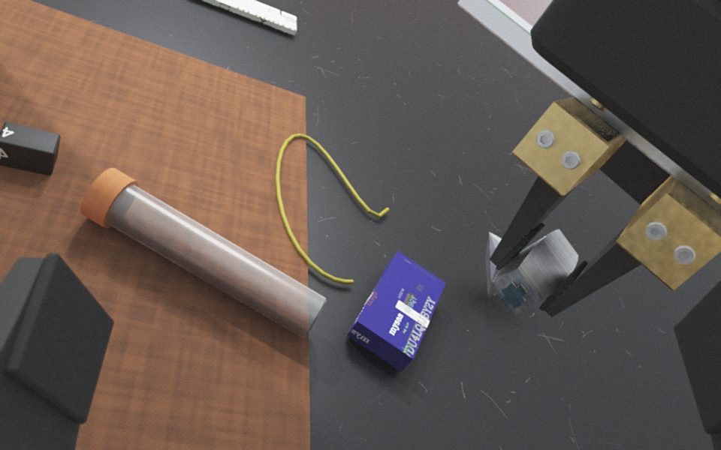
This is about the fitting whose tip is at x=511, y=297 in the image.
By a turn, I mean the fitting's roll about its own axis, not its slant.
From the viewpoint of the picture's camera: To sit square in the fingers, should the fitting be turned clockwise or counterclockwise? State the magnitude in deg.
counterclockwise, 13.5°

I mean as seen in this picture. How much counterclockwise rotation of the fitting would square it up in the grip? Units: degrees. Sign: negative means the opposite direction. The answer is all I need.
13.5

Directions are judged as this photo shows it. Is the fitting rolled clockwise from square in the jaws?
yes
